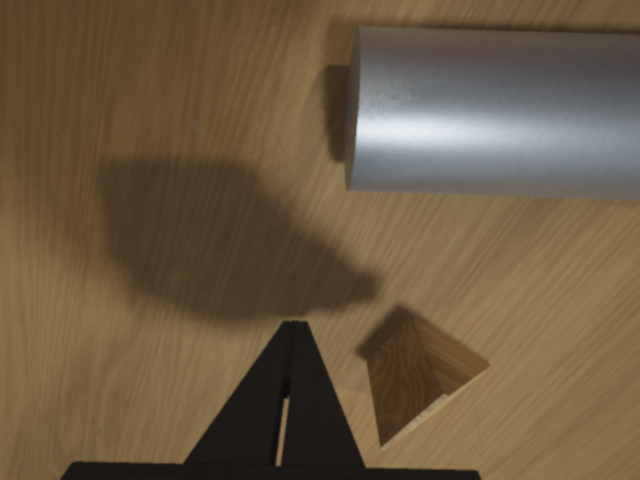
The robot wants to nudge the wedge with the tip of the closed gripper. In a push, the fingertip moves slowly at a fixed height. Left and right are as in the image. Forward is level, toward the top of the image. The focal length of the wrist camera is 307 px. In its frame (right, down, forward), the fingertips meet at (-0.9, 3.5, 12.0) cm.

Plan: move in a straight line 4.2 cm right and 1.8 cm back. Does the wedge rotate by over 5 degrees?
No.
